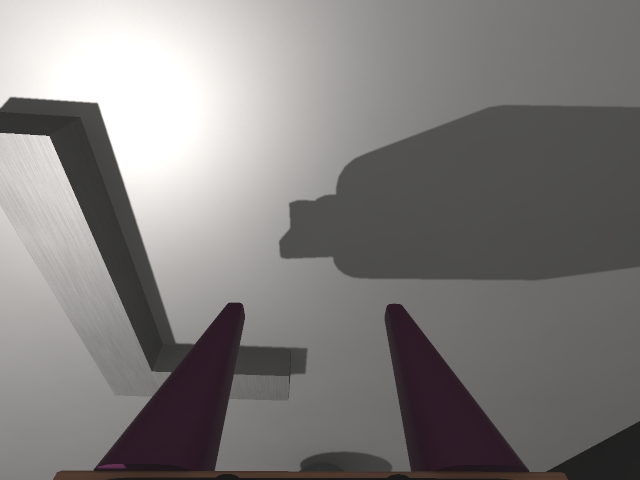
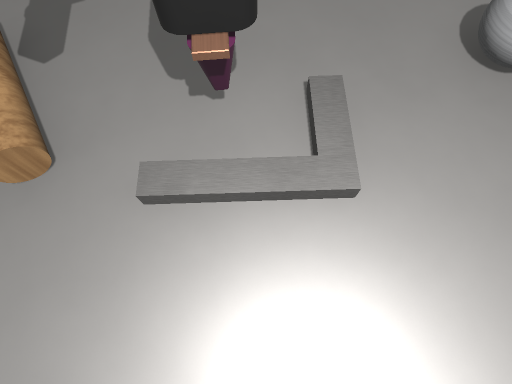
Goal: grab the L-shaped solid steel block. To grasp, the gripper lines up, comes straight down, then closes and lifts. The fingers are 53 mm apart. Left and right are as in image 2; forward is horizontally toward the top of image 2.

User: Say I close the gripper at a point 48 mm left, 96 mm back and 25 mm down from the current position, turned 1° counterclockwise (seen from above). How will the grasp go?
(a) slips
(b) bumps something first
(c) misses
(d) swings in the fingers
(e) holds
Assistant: d
